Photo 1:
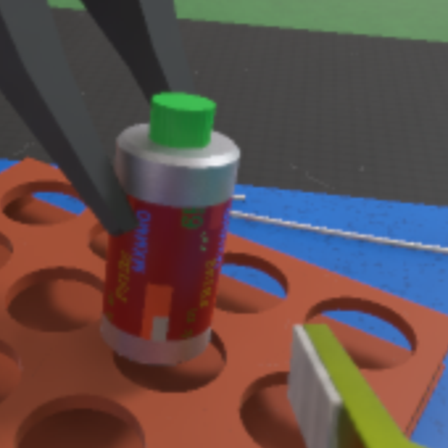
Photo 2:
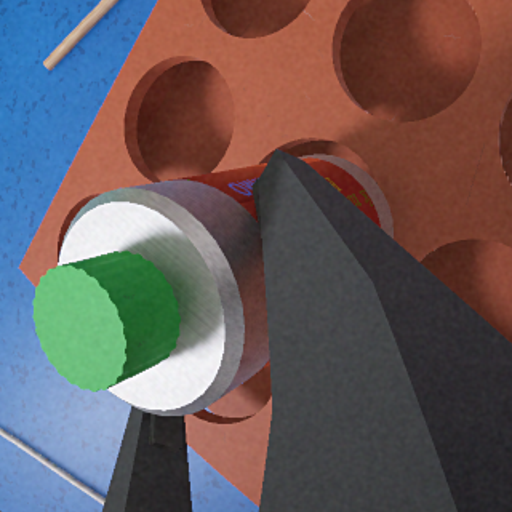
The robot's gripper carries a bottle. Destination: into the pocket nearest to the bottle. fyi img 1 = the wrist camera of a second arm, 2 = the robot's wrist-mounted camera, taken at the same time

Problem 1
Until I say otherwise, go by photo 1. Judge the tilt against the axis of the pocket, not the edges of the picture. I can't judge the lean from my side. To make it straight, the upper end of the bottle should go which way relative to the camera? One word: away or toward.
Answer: toward
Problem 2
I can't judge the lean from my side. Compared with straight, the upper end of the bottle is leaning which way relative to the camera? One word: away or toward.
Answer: away
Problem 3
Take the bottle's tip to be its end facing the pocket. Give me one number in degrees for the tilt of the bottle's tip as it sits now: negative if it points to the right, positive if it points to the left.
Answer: +3°
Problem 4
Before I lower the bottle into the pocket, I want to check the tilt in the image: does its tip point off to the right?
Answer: No
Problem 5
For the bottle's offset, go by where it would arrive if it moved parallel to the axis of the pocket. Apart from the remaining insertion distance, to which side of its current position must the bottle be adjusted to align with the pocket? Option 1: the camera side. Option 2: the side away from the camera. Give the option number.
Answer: 1
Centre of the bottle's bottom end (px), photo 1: (154, 337)
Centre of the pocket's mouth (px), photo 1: (169, 351)
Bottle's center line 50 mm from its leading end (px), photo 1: (170, 209)
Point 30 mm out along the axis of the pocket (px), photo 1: (173, 284)
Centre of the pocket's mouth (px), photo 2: (308, 213)
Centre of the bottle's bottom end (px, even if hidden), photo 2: (323, 228)
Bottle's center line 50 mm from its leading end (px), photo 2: (216, 276)
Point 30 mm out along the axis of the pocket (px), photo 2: (258, 215)
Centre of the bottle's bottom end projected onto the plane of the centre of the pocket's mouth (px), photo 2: (327, 227)
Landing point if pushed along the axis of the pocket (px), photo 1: (153, 343)
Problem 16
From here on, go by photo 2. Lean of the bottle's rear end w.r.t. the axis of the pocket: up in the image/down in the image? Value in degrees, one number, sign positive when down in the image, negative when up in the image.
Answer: 9
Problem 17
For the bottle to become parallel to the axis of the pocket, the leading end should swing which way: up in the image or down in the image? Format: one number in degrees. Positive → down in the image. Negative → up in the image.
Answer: 9
